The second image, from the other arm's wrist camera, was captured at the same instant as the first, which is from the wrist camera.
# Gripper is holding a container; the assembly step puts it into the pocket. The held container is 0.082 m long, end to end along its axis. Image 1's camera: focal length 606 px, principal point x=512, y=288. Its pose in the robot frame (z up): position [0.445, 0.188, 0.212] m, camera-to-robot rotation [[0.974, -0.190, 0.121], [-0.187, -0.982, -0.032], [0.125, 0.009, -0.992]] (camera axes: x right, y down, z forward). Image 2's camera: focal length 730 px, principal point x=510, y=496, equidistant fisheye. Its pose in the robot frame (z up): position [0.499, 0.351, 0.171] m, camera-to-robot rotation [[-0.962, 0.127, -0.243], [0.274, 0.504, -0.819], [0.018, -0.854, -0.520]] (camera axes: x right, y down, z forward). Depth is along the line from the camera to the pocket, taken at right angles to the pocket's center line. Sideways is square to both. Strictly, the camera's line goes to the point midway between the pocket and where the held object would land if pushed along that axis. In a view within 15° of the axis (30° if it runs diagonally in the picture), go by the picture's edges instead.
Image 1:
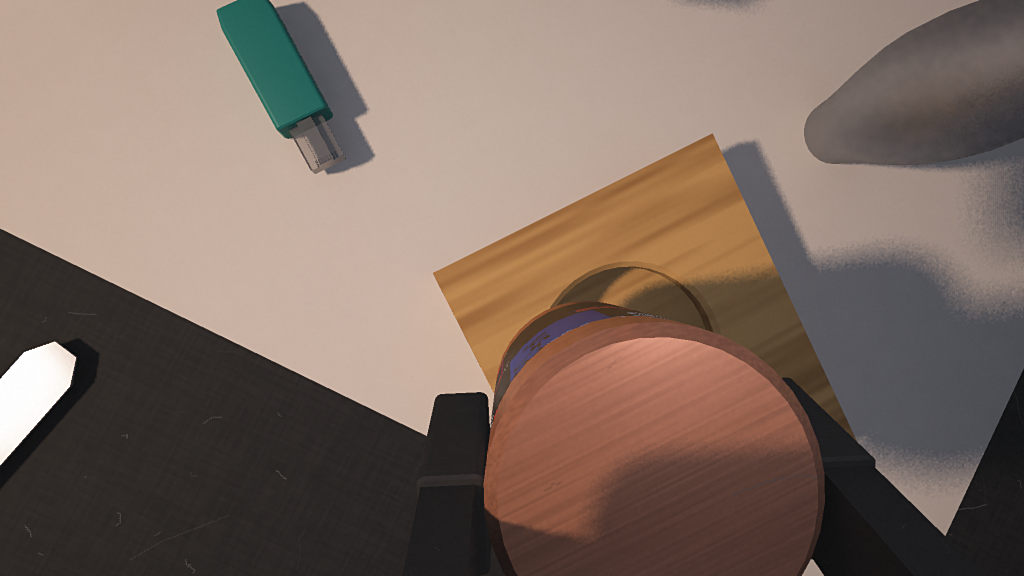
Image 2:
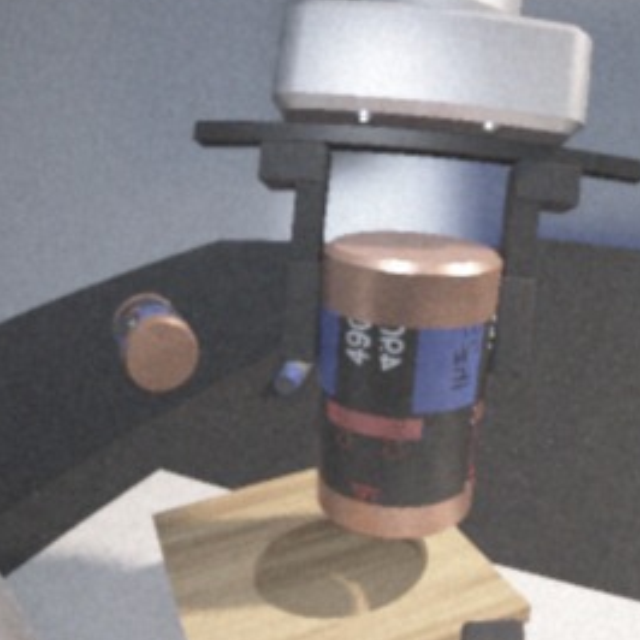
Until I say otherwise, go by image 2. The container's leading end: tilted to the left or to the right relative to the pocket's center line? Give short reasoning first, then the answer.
Leading end at x=392, y=499
50 mm back along its center line: x=403, y=352
If it were straight, that would be at x=383, y=352
The difference has a component of 20.6 px to the right
At about 3.43 px/mm, that's 20.6 / 3.43 = 6.0 mm
Its back end leans asin(6.0 / 50) = 7° that way, so its leading end points to the left
Answer: Left
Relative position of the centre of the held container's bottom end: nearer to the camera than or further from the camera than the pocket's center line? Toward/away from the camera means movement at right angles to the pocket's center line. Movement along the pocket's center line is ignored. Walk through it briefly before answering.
Image 2: leading end at x=392, y=499, pocket at x=337, y=559
Image 1: leading end at x=584, y=389, pocket at x=631, y=358
Let g be the gap along the axis, d the offset away from image 2's camera, and s the offset to the right in image 2
s ≈ 20.1 mm
In image 2 it looks 16.4 mm out along the axis: 0.81 g + 0.58 d - 0.03 s = 16.4
In image 1 it looks 12.7 mm across the axis (down is positive): 0.87 d + 0.49 s = 12.7
Solving: g = 18.6 mm, d = 3.3 mm
Answer: Further
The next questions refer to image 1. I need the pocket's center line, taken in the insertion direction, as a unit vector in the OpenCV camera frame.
[-0.13, -0.01, 0.99]
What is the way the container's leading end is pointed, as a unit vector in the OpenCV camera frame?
[-0.01, -0.02, 1.00]
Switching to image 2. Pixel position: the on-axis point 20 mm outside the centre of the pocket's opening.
x=330, y=507
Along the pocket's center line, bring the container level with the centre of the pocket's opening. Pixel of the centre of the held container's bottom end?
x=396, y=546
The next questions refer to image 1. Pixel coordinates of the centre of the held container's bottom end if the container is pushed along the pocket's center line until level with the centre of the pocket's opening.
x=570, y=379
